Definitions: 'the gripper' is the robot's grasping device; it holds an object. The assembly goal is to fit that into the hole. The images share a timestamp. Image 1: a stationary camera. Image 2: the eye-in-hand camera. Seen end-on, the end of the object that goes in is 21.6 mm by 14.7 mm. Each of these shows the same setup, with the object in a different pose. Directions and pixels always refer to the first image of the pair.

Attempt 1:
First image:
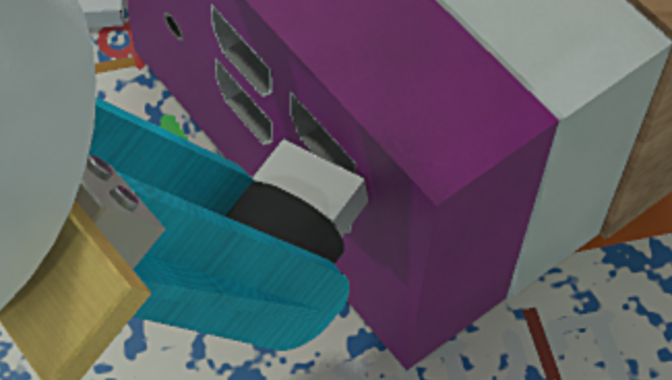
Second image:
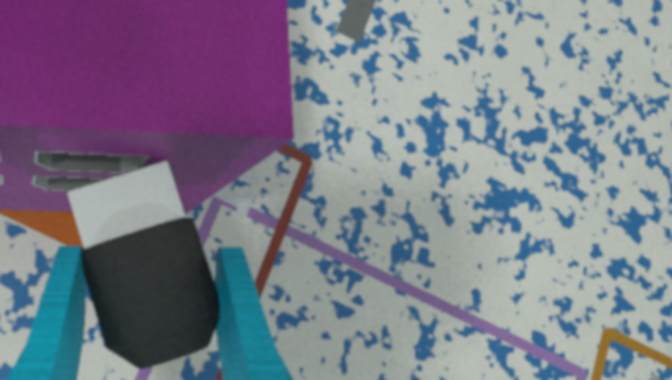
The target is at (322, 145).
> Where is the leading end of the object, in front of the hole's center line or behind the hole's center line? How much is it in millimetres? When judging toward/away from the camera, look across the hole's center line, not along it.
1.0 mm in front
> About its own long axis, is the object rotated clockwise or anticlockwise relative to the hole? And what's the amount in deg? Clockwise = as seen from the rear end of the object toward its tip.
10.2 degrees anticlockwise
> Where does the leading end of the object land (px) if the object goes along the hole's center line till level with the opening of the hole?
(339, 168)
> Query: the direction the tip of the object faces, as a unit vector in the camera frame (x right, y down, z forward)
[0.61, -0.69, 0.39]

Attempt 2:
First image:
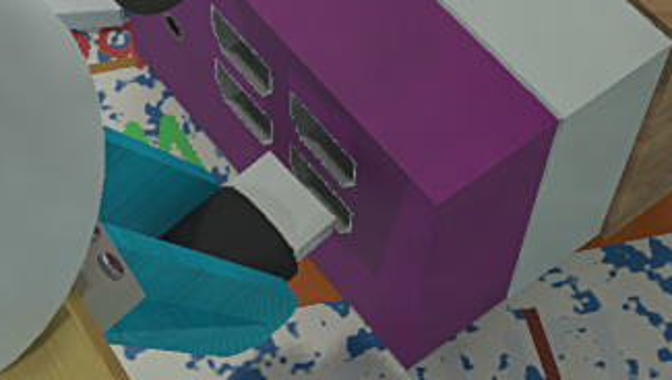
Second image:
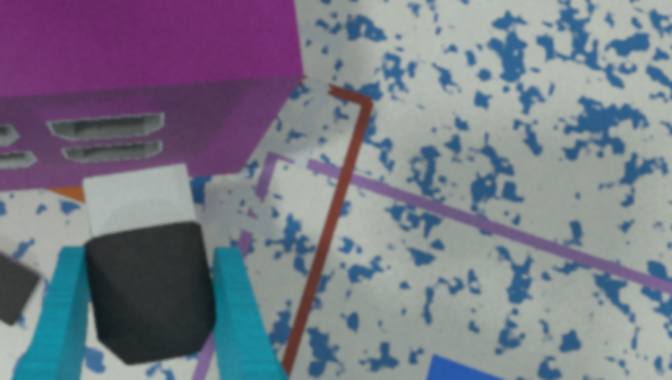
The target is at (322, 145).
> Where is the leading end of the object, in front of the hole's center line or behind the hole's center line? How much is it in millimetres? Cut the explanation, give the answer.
5.5 mm behind
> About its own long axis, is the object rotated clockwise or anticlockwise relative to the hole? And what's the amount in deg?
5.7 degrees clockwise
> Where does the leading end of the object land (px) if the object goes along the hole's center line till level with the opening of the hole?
(332, 174)
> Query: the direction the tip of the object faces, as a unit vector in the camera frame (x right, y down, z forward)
[0.77, -0.57, 0.30]

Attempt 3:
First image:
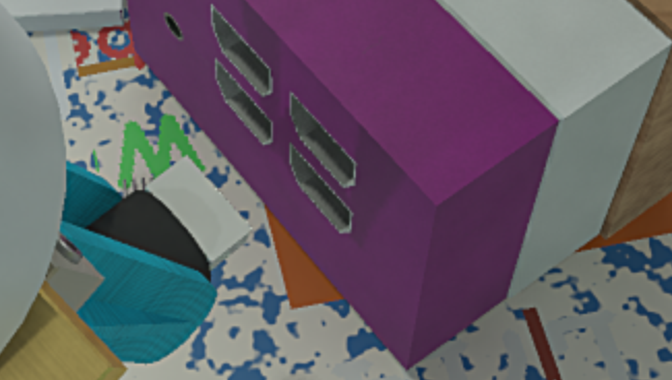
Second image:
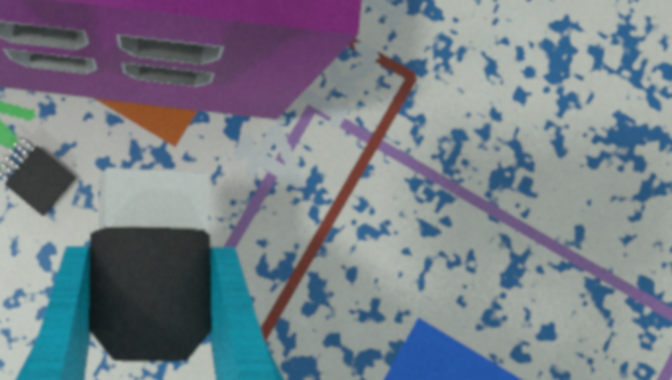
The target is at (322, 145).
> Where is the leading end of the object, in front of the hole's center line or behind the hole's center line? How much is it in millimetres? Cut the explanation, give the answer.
4.0 mm in front
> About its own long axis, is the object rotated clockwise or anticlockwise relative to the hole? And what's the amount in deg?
11.9 degrees clockwise
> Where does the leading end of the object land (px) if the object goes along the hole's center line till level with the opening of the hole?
(320, 132)
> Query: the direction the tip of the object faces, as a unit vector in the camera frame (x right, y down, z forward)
[0.76, -0.53, 0.39]
